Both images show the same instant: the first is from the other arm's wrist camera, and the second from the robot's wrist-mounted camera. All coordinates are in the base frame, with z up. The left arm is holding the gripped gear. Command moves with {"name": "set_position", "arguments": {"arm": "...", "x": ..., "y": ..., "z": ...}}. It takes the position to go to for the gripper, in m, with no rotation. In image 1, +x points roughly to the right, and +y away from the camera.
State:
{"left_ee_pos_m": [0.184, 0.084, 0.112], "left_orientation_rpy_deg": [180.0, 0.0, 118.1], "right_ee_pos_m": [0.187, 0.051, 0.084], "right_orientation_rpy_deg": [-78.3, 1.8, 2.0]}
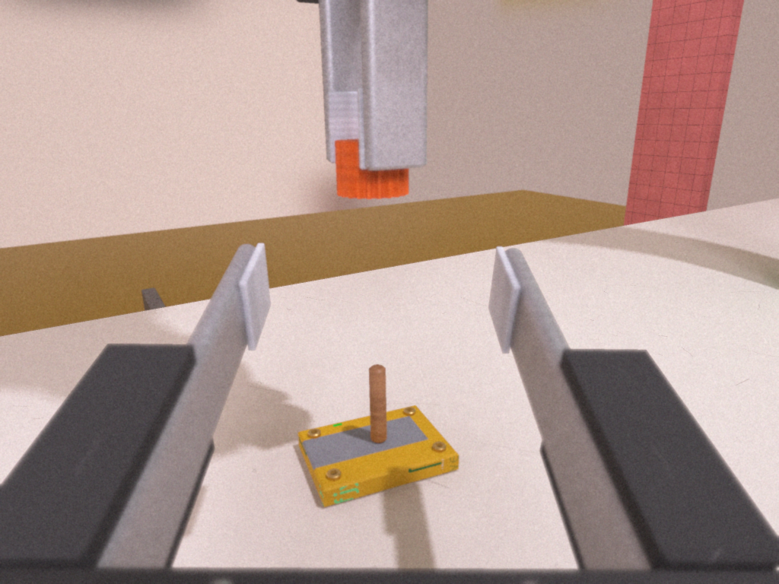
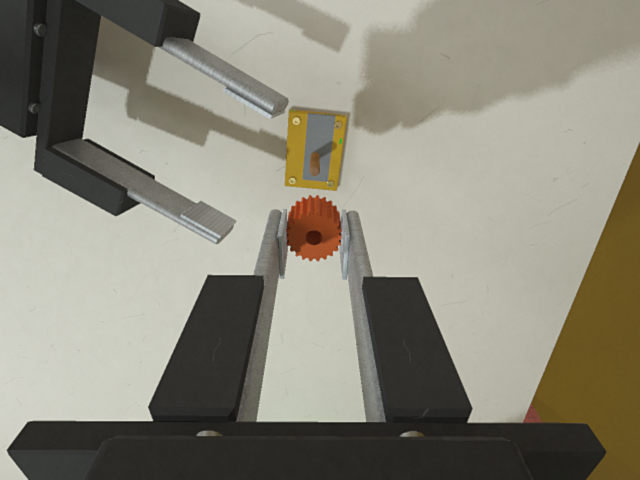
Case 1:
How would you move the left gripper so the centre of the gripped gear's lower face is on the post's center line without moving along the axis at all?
{"name": "set_position", "arguments": {"arm": "left", "x": 0.184, "y": 0.084, "z": 0.112}}
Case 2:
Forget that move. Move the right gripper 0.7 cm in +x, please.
{"name": "set_position", "arguments": {"arm": "right", "x": 0.194, "y": 0.051, "z": 0.084}}
